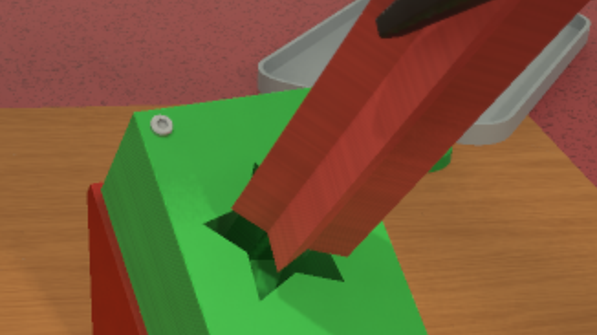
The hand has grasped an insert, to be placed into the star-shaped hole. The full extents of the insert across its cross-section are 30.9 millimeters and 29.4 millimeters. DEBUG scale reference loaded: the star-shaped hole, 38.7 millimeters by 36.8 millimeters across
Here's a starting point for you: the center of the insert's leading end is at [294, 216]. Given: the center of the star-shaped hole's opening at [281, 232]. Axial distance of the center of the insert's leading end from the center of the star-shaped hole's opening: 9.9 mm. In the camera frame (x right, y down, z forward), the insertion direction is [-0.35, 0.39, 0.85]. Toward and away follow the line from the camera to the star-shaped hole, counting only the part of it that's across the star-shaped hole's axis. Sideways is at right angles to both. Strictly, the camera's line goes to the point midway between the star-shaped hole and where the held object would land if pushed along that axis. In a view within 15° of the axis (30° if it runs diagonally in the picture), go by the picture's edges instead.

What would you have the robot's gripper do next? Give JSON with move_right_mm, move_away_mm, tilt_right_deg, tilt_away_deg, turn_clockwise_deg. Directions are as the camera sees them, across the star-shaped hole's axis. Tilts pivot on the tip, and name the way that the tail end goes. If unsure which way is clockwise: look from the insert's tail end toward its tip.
{"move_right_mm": -0.2, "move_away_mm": 0.0, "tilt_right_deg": 0, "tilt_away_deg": 0, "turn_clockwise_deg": 0}
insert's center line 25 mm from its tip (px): [332, 168]
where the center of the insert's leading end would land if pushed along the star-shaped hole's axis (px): [281, 233]
